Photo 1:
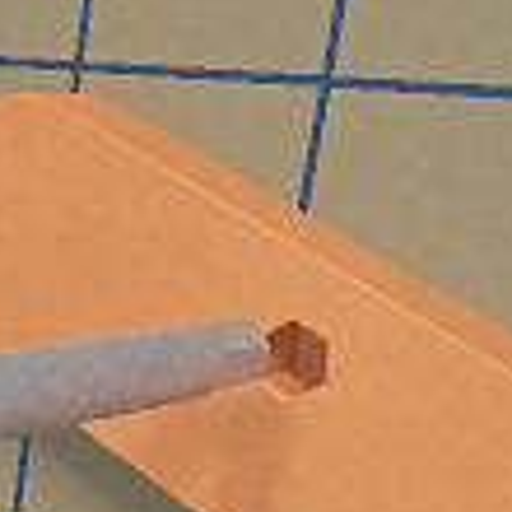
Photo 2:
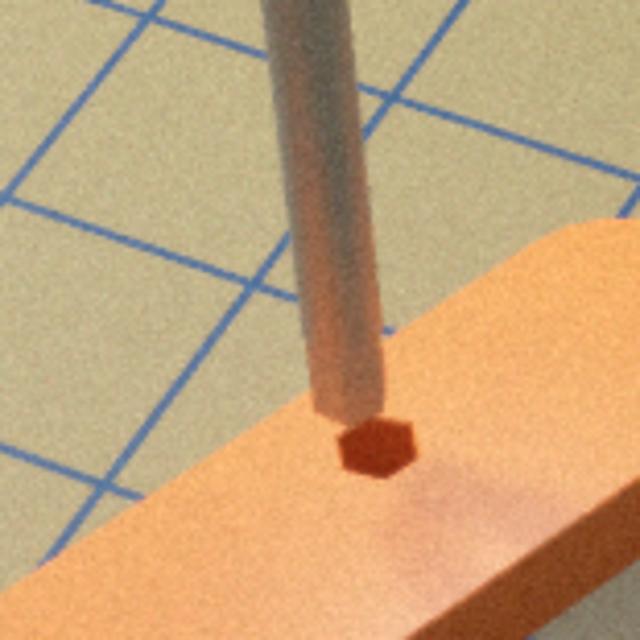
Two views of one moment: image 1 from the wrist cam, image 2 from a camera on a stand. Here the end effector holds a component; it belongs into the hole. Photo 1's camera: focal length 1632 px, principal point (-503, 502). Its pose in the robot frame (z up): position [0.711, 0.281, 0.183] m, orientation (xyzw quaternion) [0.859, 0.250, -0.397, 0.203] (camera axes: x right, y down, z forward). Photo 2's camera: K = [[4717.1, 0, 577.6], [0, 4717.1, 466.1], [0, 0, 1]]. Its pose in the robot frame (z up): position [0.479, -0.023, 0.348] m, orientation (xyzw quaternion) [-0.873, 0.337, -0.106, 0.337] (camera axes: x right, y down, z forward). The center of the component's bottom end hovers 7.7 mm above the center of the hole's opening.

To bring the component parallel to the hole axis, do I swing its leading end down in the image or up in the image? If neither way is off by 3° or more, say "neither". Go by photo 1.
neither

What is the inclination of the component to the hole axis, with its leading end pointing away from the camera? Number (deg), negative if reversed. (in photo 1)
0

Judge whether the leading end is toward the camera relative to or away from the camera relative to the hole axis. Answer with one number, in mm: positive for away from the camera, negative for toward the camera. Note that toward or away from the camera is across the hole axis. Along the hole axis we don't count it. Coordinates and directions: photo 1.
1.2

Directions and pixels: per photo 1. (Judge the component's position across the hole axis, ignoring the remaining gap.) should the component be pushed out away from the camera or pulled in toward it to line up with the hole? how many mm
pulled in toward the camera, 1.2 mm

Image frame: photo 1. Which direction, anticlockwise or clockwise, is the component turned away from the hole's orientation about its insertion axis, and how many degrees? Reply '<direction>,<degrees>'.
clockwise,14

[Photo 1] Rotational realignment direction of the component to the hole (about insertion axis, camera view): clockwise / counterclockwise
counterclockwise

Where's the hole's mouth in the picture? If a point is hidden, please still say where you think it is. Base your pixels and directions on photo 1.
(290, 360)

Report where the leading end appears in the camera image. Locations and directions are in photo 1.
(237, 352)

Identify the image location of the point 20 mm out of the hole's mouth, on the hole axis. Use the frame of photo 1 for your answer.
(188, 381)

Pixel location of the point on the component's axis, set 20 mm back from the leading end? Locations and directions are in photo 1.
(129, 372)

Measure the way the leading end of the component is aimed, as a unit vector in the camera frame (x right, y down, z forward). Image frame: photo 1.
[0.78, -0.15, 0.60]

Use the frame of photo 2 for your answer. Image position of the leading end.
(350, 400)

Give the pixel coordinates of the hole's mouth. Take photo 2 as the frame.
(378, 446)

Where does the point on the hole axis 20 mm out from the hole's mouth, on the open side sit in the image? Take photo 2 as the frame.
(362, 302)

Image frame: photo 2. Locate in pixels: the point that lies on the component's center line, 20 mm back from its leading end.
(333, 252)

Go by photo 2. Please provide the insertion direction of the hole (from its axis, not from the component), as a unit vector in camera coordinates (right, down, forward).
[0.04, 0.66, 0.75]

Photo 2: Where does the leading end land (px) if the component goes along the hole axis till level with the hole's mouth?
(357, 455)

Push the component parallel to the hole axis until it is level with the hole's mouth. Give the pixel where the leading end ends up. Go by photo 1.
(275, 345)
